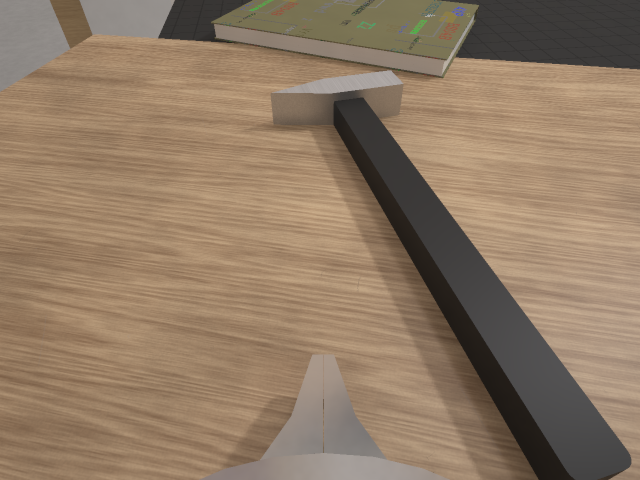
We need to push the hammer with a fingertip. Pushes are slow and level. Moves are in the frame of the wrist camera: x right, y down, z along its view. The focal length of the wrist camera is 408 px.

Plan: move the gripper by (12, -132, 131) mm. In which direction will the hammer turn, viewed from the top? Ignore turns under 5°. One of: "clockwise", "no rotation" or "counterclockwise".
no rotation

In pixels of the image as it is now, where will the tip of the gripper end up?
(339, 106)
